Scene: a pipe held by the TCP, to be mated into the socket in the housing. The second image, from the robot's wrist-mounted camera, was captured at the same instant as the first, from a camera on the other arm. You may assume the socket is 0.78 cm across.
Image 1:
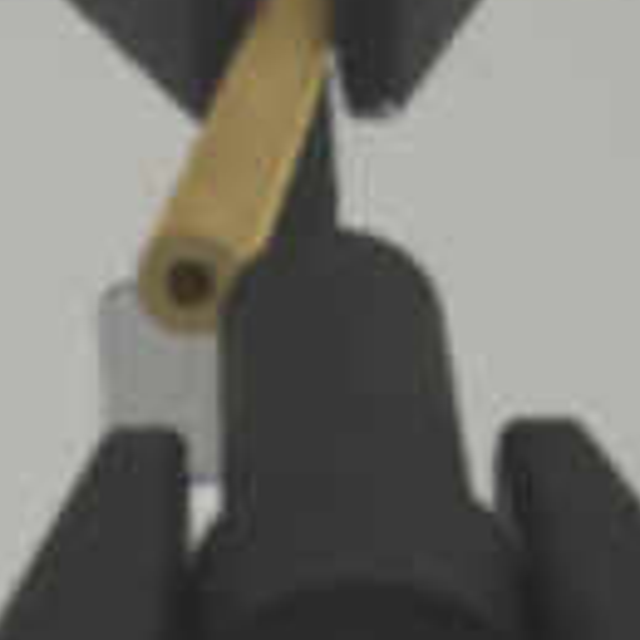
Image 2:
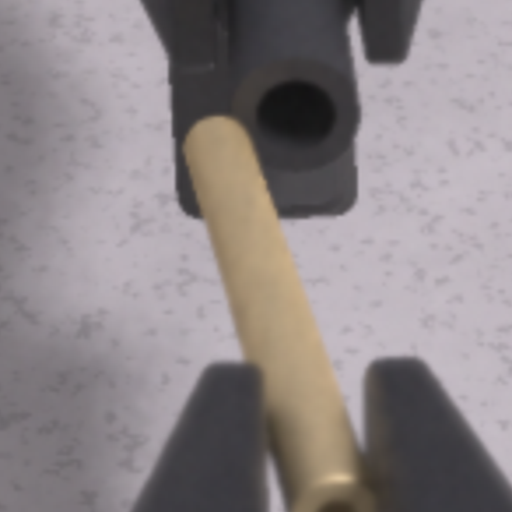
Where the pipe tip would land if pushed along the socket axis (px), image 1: (189, 295)
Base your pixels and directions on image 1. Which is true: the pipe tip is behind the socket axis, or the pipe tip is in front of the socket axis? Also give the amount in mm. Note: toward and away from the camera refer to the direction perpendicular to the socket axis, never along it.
In front, 2 mm
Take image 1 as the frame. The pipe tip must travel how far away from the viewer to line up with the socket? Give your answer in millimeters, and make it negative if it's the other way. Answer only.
2
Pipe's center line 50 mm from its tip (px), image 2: (303, 413)
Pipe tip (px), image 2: (216, 147)
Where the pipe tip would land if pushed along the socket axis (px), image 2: (216, 139)
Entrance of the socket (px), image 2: (295, 115)
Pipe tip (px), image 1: (189, 283)
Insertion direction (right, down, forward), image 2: [0.11, -0.64, 0.76]
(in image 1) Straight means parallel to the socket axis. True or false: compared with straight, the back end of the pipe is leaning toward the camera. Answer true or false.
false
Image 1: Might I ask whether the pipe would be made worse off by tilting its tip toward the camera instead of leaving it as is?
Yes
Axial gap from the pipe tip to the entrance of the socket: 1 mm
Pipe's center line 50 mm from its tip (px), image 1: (283, 55)
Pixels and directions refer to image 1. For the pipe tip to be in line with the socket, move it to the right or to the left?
Right
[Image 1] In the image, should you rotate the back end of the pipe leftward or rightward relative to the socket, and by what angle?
Leftward, 7°
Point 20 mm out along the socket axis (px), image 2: (305, 228)
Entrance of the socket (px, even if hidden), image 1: (331, 329)
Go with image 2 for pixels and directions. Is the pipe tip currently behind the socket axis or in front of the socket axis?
Behind
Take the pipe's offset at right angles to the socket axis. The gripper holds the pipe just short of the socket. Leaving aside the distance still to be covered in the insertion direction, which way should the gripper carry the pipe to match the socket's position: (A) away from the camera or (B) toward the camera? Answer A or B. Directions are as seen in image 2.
B
